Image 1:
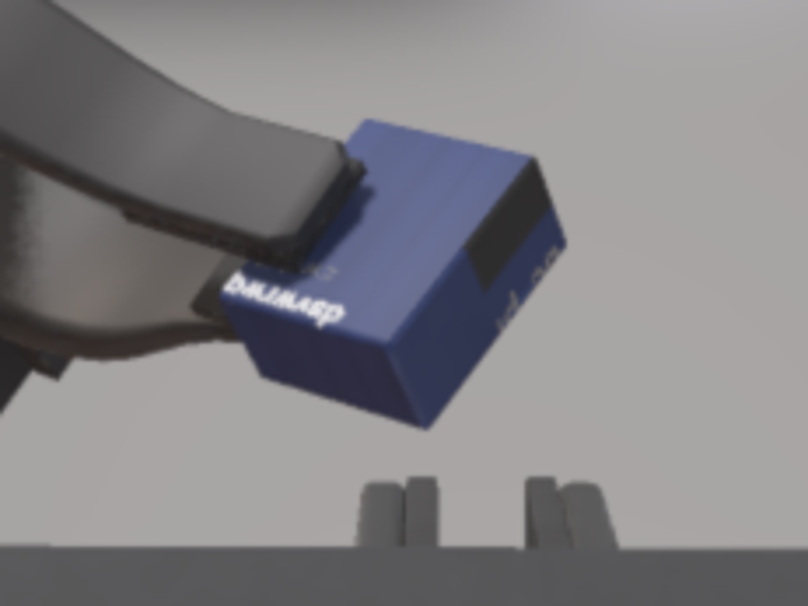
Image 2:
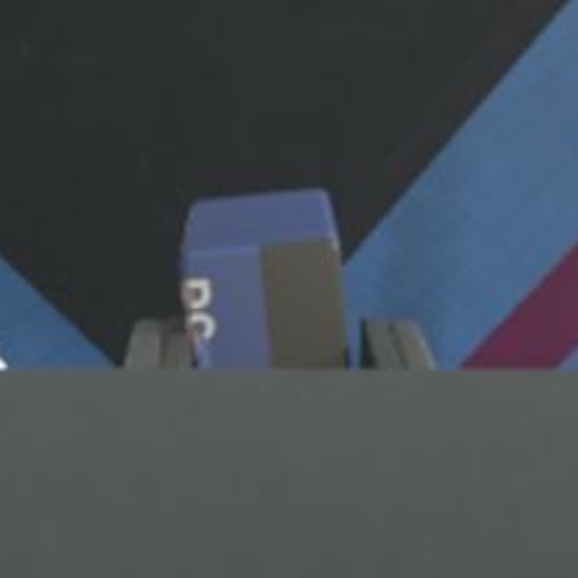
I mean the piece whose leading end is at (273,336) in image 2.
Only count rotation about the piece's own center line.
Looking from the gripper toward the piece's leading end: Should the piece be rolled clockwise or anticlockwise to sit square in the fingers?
Clockwise

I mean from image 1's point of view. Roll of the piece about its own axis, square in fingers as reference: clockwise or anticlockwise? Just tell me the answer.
Clockwise

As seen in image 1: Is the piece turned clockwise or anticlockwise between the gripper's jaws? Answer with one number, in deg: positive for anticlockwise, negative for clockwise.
-6.6

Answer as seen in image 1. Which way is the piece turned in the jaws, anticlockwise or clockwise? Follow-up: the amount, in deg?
Clockwise, 6.6°
